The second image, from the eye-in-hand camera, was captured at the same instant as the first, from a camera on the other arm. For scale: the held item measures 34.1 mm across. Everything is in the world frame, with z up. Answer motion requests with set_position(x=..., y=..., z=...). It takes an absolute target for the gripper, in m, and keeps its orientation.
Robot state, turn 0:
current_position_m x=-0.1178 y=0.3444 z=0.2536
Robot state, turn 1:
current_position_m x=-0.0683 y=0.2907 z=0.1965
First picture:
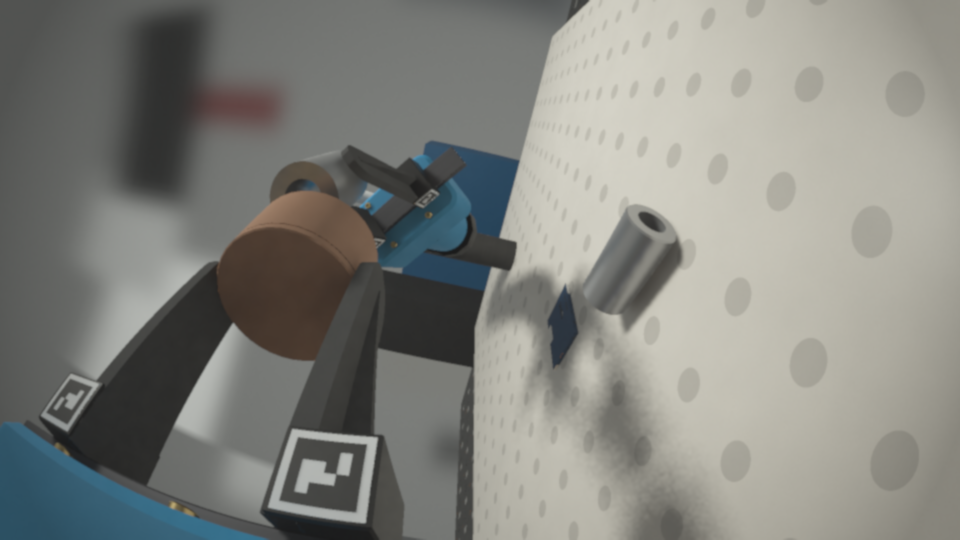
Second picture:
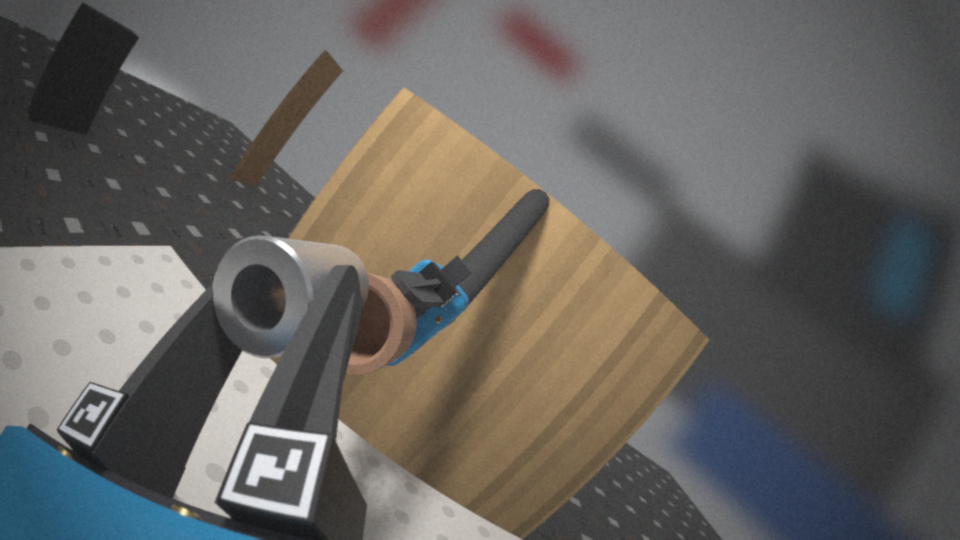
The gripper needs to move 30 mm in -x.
set_position(x=-0.0983, y=0.2907, z=0.1965)

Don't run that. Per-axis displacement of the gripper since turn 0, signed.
x=0.0495 y=-0.0537 z=-0.0571

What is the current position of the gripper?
x=-0.0683 y=0.2907 z=0.1965
